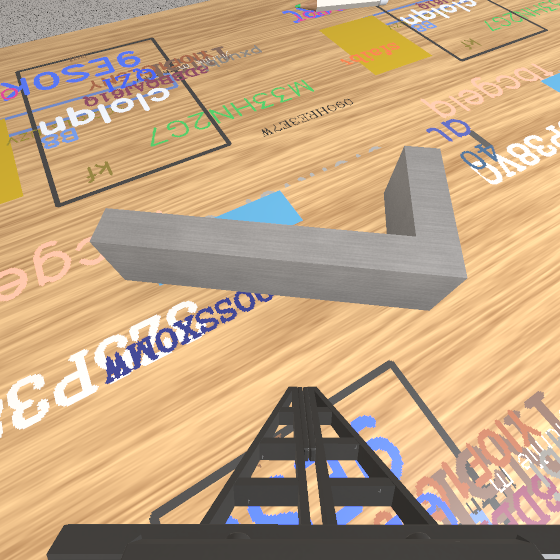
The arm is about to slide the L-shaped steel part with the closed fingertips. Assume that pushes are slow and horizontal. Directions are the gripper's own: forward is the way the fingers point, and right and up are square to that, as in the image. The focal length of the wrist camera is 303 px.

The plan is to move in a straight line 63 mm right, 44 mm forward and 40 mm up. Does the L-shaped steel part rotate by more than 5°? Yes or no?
Yes
